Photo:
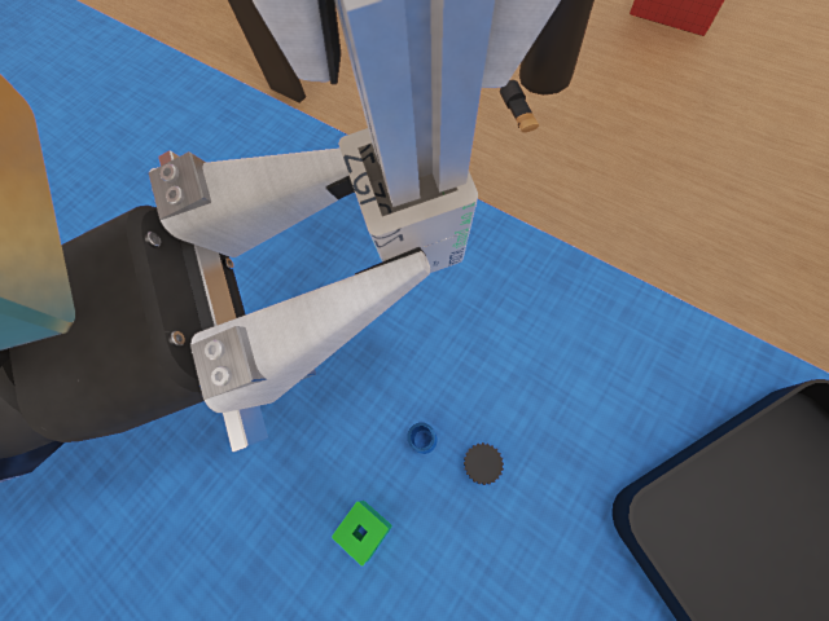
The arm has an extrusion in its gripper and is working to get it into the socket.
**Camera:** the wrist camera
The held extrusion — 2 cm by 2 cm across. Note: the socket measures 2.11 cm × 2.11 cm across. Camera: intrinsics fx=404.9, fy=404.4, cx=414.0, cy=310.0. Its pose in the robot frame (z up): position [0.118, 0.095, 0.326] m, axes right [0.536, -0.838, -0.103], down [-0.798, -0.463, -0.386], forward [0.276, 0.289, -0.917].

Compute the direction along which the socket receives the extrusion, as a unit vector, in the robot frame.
[0.16, 0.17, -0.97]
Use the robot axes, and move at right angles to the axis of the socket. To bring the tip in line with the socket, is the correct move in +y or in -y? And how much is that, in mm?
1.9 mm +y
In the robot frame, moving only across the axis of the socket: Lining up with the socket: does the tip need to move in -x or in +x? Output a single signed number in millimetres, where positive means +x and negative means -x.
-2.6
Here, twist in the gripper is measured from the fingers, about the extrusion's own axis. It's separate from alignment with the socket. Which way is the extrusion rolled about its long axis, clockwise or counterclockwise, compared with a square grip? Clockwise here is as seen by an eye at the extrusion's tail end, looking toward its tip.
counterclockwise
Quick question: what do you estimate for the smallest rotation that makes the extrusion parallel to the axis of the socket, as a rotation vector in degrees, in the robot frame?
[0, 0, 0]
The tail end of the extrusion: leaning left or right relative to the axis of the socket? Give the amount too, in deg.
0°
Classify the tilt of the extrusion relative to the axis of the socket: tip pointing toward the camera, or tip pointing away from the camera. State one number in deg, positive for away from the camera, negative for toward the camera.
-1
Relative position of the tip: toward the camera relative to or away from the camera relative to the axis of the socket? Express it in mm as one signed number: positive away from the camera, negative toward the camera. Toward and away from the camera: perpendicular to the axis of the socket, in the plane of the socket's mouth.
1.0
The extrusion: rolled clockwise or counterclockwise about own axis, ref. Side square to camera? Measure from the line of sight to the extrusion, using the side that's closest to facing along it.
counterclockwise
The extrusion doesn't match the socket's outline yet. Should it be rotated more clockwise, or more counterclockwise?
It should be rotated more counterclockwise.
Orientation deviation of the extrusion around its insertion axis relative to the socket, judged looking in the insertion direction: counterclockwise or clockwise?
clockwise
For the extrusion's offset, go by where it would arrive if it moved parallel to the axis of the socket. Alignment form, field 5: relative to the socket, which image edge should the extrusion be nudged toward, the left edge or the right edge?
Left edge
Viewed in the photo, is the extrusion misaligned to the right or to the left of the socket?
Right
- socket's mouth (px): (407, 168)
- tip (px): (418, 162)
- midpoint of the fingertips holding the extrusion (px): (403, 72)
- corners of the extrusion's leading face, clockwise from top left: (371, 140), (442, 118), (466, 183), (392, 206)
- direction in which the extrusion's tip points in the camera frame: [0.05, 0.18, 0.98]
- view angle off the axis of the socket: 29°
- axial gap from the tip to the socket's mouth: 1.1 mm
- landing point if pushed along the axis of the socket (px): (418, 164)
